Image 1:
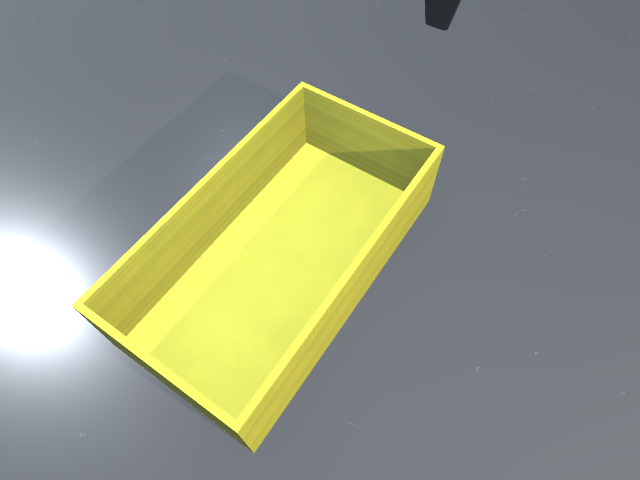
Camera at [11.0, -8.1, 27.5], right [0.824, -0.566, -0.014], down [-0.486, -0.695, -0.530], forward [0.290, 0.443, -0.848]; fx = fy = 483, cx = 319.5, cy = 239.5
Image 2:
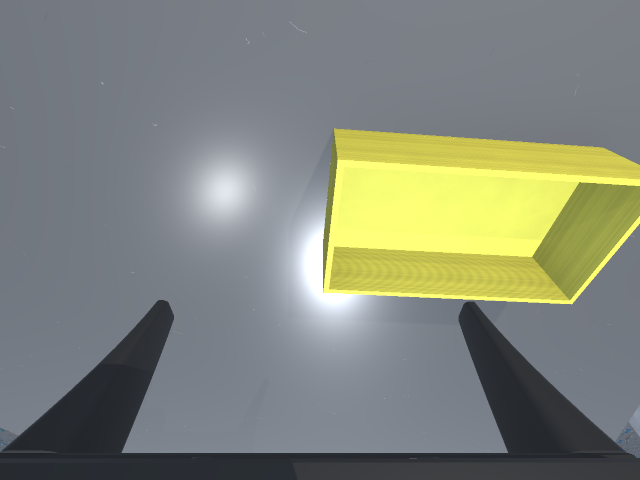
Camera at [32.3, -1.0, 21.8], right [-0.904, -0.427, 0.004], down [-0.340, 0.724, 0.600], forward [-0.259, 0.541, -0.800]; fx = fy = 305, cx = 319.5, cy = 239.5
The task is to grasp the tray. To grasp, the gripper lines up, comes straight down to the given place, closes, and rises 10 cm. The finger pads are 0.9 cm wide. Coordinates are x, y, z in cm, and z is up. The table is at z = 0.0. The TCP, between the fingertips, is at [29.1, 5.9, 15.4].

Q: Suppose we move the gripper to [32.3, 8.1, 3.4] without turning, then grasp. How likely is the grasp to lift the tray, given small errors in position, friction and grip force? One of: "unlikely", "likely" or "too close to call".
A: unlikely
